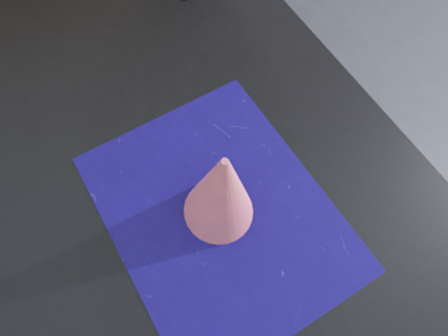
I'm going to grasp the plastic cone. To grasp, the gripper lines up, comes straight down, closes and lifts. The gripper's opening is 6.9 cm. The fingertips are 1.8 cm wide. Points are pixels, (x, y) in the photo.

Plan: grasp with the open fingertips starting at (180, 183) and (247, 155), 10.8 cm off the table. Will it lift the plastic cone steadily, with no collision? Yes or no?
Yes
